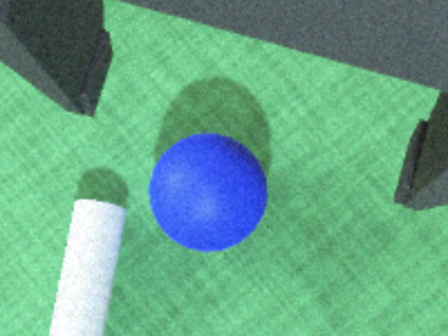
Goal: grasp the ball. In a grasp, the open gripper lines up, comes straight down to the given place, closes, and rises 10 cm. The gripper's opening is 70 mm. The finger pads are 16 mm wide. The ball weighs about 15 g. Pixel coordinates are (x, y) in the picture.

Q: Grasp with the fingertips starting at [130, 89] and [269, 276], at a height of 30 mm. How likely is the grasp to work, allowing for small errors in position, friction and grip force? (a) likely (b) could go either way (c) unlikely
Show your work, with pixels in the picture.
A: Way in: clear.
The fingers overlap it by 6 mm from their tips.
They meet a corner or a slope.
That's too steep for friction to hold.
Answer: c
